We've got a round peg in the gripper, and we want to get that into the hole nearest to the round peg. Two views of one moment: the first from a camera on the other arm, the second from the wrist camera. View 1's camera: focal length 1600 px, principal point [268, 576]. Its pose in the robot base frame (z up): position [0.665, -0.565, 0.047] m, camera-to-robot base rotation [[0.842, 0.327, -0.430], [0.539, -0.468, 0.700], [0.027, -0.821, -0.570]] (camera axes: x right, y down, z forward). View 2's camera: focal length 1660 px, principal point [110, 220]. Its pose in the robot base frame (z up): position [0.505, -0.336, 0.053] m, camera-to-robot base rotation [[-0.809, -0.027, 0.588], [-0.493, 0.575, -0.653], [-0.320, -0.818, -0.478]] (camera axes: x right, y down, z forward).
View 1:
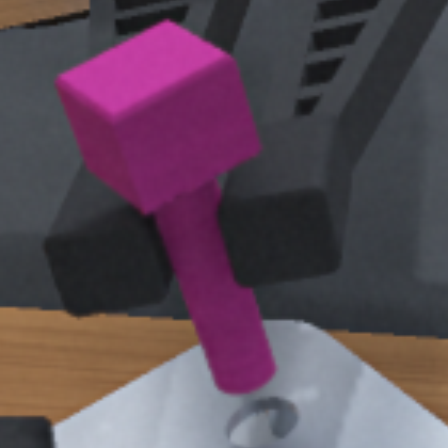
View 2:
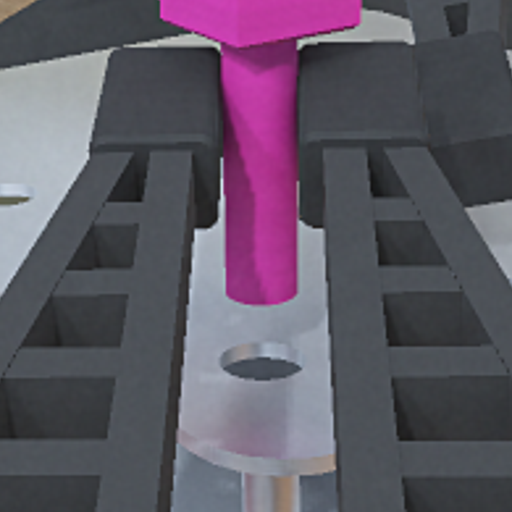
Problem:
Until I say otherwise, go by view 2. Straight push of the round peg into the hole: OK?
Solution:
Yes. It's lined up and straight, so slide it straight in.
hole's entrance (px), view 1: [262, 422]
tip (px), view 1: [245, 374]
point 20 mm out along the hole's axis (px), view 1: [211, 268]
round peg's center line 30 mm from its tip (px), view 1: [158, 118]
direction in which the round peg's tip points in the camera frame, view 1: [0.25, 0.69, 0.67]
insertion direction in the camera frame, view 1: [0.25, 0.70, 0.67]
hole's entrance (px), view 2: [262, 360]
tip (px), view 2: [261, 291]
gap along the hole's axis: 0.007 m
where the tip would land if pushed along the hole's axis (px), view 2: [262, 358]
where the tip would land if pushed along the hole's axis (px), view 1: [262, 424]
